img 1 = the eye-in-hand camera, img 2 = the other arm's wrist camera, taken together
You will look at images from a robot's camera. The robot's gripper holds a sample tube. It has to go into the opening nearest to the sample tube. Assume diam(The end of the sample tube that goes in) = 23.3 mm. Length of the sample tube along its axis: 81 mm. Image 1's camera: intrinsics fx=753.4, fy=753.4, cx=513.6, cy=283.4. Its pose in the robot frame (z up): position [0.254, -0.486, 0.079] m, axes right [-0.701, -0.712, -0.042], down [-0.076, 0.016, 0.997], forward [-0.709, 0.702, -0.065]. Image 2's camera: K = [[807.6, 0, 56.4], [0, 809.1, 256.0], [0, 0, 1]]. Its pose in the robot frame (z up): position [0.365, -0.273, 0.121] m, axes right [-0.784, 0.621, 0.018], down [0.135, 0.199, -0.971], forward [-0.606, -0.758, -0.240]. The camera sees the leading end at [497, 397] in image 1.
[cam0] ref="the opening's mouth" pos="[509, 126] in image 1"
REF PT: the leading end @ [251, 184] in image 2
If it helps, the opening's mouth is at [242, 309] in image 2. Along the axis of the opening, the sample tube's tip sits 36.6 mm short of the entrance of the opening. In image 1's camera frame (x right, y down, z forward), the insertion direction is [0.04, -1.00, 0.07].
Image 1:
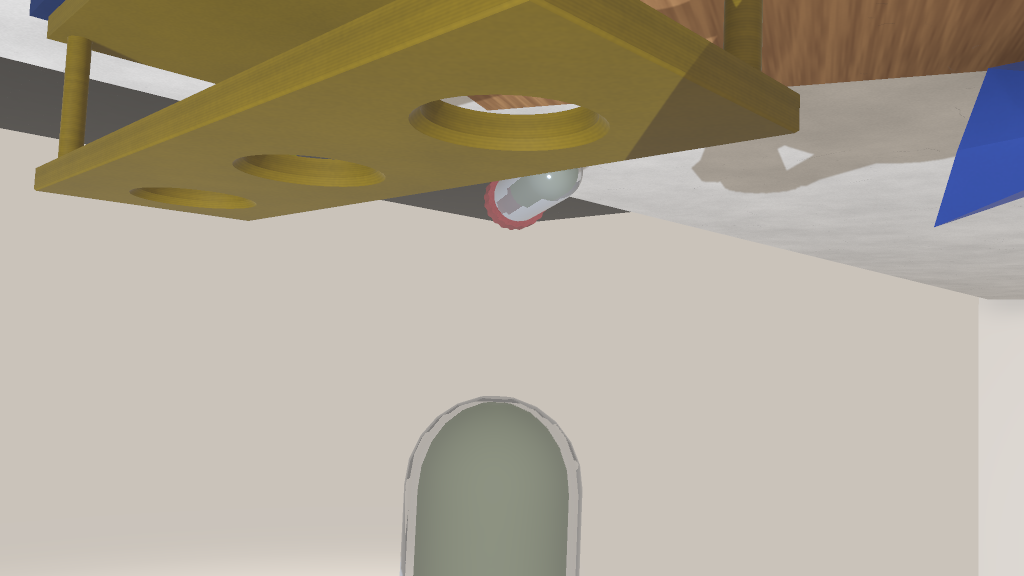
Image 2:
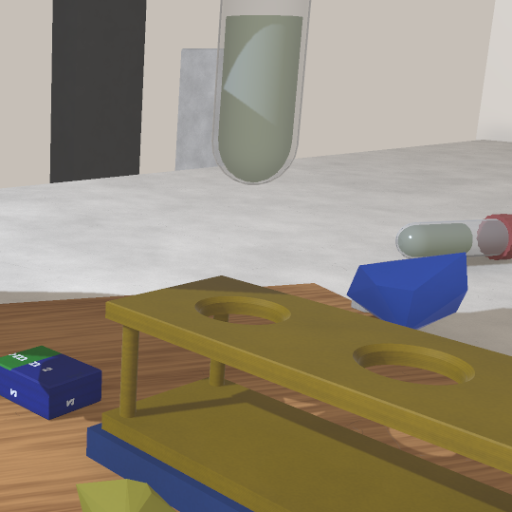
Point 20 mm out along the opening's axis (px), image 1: [502, 273]
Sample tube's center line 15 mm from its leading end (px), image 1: [492, 512]
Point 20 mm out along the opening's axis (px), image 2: [247, 242]
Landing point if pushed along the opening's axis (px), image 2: [241, 309]
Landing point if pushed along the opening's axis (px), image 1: [509, 126]

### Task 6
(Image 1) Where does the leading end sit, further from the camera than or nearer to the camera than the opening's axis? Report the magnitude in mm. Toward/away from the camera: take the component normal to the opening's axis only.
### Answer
Nearer, 0.1 mm

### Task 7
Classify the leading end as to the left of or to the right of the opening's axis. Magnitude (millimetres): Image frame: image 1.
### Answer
0.0 mm

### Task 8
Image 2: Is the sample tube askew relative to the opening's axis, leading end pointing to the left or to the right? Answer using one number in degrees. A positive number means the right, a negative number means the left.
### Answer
0.0
